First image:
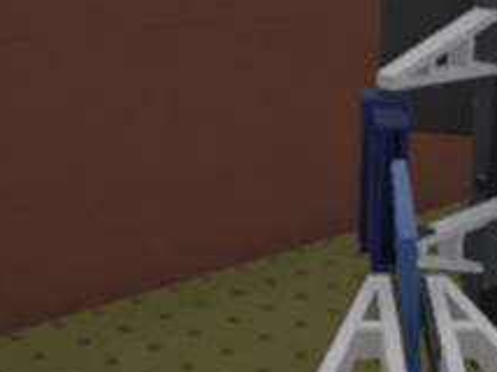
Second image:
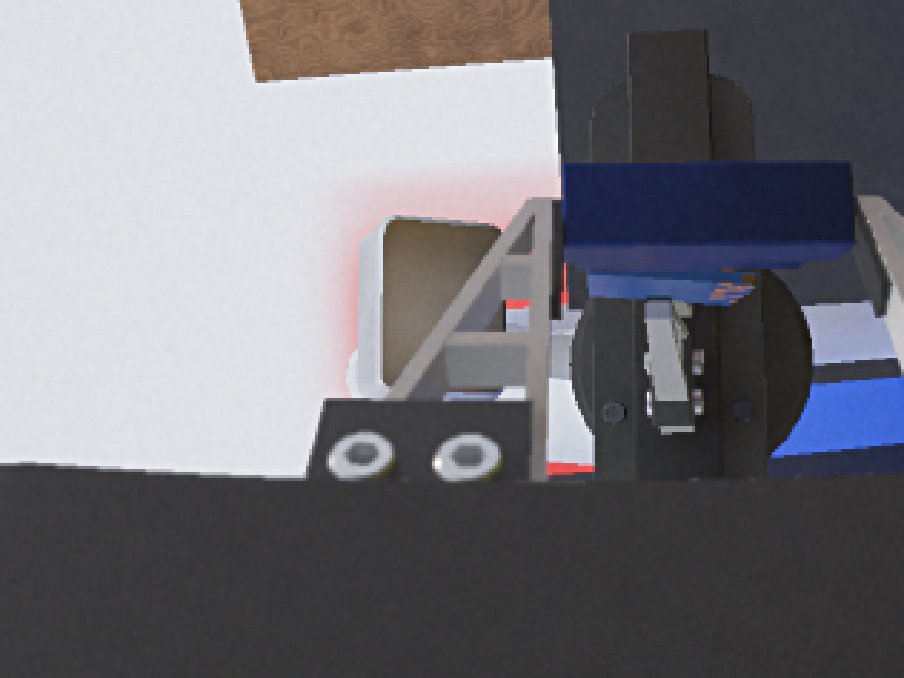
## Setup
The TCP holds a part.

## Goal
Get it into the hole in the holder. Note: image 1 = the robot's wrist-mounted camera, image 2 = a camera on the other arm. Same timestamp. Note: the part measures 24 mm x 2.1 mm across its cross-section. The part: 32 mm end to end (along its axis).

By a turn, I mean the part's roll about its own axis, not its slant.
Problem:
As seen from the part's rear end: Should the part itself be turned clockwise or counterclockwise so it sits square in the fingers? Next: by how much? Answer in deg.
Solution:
clockwise, 5°

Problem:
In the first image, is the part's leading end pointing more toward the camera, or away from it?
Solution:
away

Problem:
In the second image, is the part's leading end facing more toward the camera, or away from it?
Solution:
toward
